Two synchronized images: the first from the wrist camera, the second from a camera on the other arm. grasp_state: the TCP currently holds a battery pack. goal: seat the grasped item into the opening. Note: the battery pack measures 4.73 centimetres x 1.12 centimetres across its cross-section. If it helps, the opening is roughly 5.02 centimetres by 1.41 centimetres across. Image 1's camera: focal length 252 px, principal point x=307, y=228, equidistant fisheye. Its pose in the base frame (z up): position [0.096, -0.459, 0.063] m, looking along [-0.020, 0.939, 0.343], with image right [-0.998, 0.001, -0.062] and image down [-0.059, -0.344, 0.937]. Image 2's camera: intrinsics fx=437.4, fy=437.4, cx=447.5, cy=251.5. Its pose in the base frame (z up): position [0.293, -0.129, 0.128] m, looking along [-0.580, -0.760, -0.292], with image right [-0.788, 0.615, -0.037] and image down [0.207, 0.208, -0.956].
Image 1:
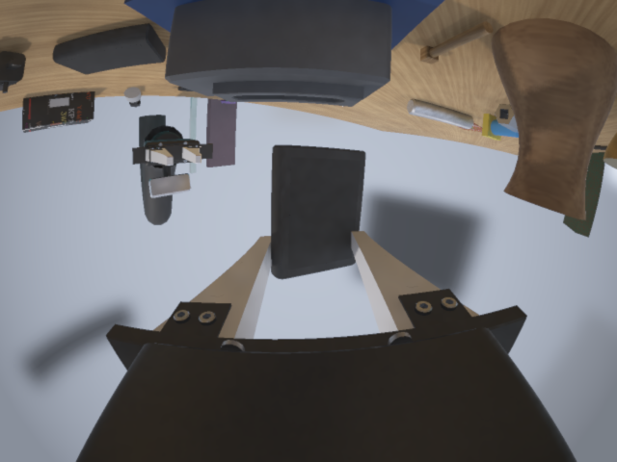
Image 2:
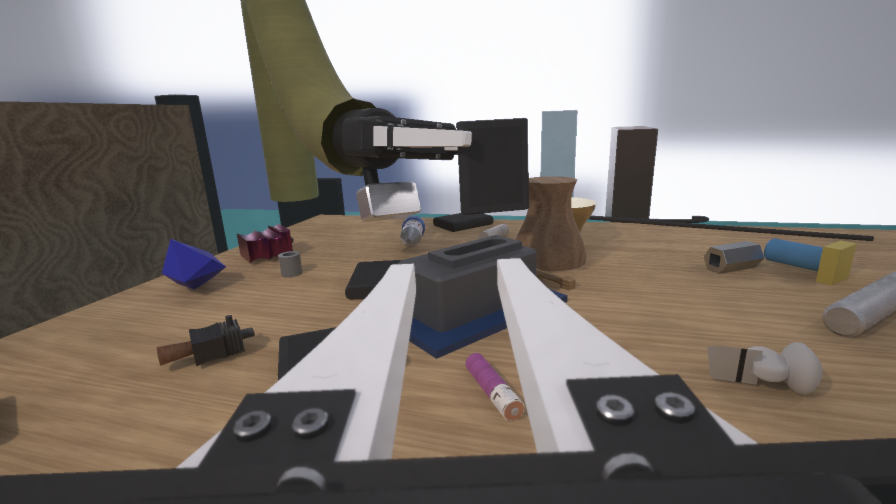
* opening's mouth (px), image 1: x=288, y=98
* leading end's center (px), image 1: x=322, y=147
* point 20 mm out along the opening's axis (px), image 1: x=286, y=141
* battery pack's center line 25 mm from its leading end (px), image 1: x=320, y=200
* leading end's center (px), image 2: x=495, y=211
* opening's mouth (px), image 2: x=476, y=246
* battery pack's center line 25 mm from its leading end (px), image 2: x=493, y=174
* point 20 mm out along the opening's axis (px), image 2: x=475, y=217
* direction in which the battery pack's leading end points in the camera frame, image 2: [0.06, 0.97, 0.23]
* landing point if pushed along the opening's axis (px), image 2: x=495, y=241
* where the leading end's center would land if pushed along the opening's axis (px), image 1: x=326, y=101
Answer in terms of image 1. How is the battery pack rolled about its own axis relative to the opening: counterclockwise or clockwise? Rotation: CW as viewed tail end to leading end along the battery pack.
clockwise
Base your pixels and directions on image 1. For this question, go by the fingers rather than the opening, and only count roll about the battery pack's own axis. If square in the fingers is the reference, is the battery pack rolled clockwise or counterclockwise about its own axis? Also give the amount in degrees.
clockwise, 28°
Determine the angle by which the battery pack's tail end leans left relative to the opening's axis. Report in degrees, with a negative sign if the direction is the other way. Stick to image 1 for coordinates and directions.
-1
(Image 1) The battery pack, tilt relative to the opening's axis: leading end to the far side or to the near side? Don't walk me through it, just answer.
far side
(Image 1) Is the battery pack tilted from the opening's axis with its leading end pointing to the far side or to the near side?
far side
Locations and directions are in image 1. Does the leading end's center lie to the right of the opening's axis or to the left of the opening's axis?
right
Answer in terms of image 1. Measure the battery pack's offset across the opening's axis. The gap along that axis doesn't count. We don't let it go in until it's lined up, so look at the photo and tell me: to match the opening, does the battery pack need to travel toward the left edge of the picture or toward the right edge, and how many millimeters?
Toward the left edge, 17 mm
